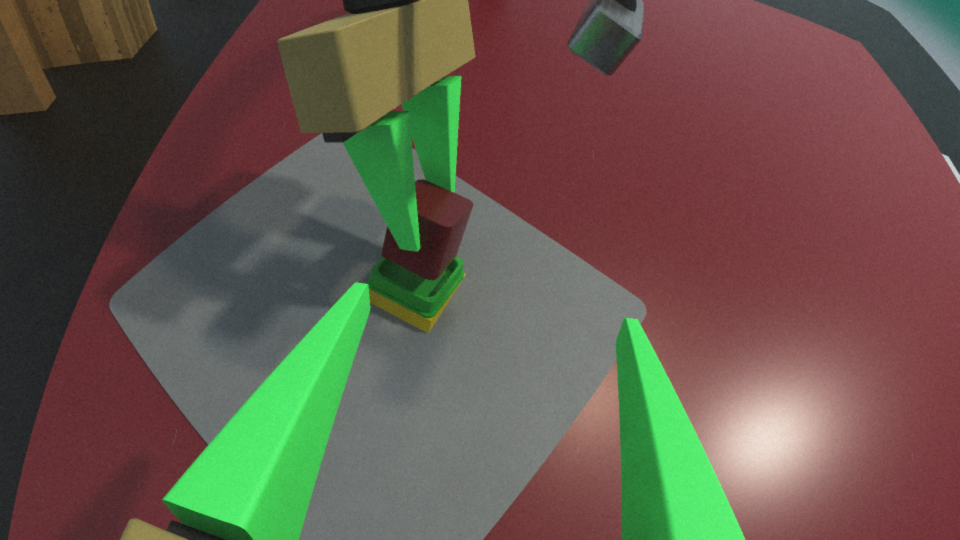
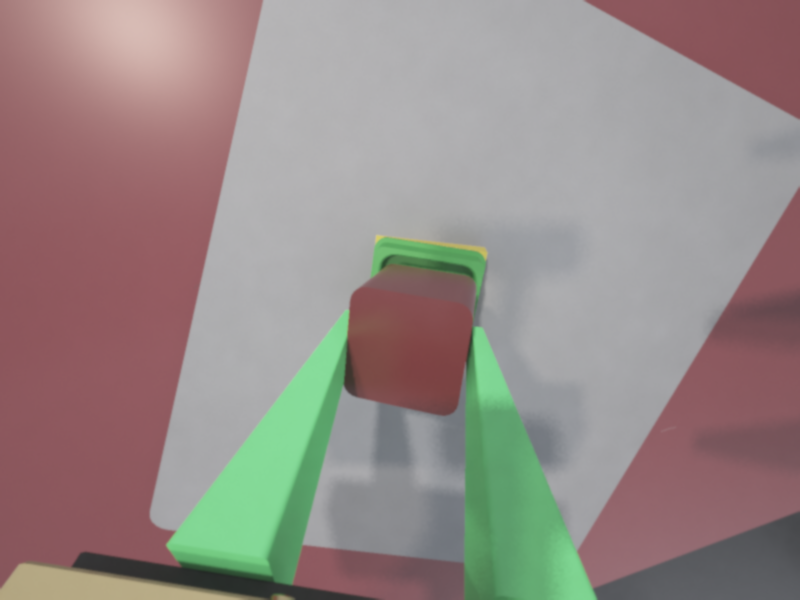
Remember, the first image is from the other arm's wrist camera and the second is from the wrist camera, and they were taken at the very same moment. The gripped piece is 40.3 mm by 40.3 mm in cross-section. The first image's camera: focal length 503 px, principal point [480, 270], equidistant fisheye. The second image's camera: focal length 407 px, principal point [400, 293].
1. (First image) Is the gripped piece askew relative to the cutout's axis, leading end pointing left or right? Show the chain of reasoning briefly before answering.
Leading end at [420, 253]
30 mm back along its center line: [430, 215]
If it were straight, that would be at [426, 218]
The difference has a component of 4.0 px right
At about 1.63 px/mm, that's 4.0 / 1.63 = 2.5 mm
Its rear end leans asin(2.5 / 30) = 5° that way, so its leading end points left
So: left
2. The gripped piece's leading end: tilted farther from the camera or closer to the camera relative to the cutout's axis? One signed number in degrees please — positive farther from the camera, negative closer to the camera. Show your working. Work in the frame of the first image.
If it were straight, the gripped piece would be seen about 47° from end-on
It's seen about 54° from end-on
Its rear end leans 54 - 47 = 7° farther from the camera, so its leading end points closer to the camera
So: -7
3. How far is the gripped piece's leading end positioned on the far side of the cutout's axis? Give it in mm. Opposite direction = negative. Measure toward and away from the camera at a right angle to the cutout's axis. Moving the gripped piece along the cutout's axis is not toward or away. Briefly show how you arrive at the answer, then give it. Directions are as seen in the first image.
The first image: leading end at [420, 253], cutout at [418, 266]
The second image: leading end at [423, 315], cutout at [422, 305]
Let g be the gap along the axis, d the offset away from the first image's camera, and s the offset to the right in the first image
s ≈ -0.4 mm
In the first image it looks 8.2 mm out along the axis: 0.72 g + 0.7 d = 8.2
In the second image it looks 0.8 mm across the axis (right is positive): -0.95 d - 0.32 s = 0.8
Solving: g = 12.1 mm, d = -0.7 mm
So: -0.7
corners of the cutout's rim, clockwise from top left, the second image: [382, 253], [477, 268], [459, 354], [370, 340]
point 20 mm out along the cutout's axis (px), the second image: [420, 322]
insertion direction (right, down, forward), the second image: [0.08, -0.30, 0.95]
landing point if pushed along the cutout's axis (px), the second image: [423, 306]
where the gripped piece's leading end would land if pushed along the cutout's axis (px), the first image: [417, 266]
